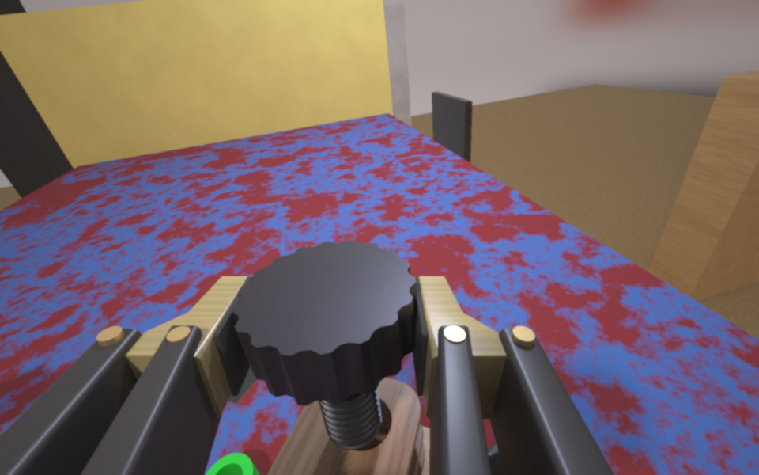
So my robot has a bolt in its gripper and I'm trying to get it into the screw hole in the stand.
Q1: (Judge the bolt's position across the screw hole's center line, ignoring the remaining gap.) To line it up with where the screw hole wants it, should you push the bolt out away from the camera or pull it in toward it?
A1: Push out
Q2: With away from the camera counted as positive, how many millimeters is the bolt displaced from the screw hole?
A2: -3.7 mm
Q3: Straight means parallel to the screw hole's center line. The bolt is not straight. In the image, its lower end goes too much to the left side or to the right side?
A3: left
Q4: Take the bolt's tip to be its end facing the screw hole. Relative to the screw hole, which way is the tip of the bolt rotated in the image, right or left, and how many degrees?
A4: Left, 2.2 degrees
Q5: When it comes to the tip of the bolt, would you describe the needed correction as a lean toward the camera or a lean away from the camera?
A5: Away
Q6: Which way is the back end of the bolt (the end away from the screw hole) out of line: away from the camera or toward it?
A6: Away from the camera
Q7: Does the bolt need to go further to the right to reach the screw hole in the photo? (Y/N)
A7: Y
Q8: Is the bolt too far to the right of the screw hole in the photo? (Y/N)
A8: N
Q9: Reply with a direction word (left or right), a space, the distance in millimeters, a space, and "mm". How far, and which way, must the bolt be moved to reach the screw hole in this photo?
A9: right 3.6 mm
